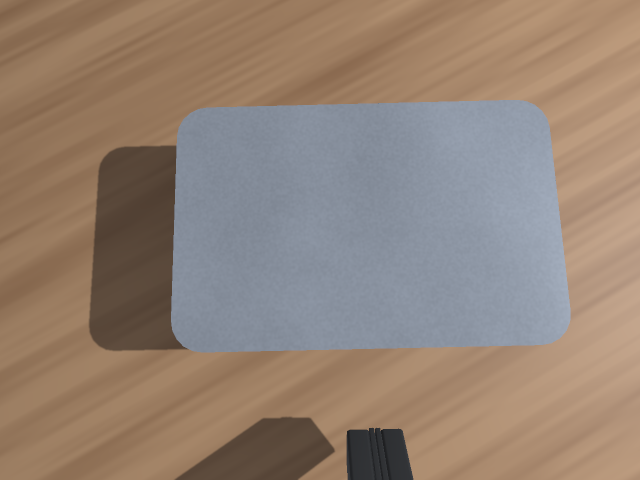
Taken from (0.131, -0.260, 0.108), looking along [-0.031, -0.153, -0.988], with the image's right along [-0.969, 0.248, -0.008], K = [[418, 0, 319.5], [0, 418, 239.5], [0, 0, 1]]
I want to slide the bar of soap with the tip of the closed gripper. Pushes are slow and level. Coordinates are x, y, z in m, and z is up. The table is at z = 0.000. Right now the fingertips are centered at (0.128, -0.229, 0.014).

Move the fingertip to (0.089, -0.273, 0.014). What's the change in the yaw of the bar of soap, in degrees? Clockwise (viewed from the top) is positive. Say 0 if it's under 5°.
-37

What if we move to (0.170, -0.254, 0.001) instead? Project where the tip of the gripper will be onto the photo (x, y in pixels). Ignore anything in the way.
(172, 369)

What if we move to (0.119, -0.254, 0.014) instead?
(382, 317)
